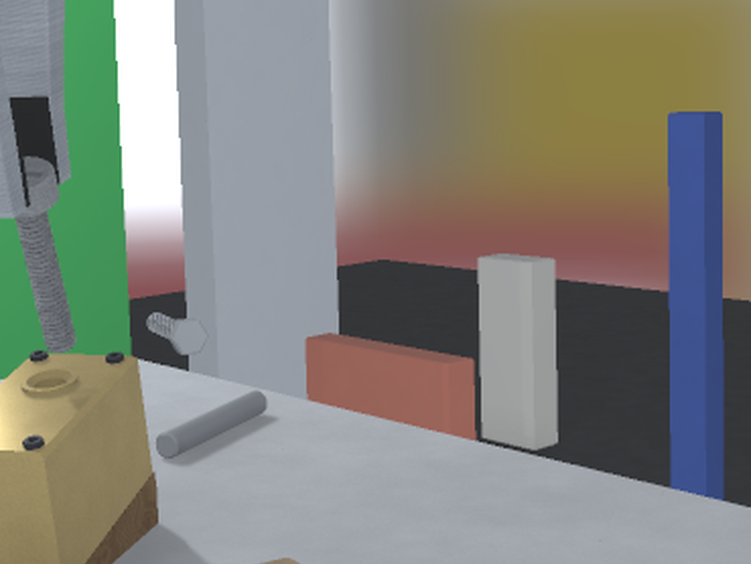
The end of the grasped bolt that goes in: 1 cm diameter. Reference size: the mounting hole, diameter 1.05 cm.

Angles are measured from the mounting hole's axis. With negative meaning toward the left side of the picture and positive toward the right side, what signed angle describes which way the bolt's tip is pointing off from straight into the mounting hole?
+3.6°
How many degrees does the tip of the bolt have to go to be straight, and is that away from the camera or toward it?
19.7°, toward the camera
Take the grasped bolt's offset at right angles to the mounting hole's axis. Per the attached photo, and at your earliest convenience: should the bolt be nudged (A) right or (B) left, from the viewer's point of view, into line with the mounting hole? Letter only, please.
B
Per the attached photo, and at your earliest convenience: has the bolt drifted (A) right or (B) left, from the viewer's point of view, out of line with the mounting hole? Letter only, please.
A
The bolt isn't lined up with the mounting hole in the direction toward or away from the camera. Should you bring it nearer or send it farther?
Nearer
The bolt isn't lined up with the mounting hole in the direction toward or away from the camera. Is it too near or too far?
Too far
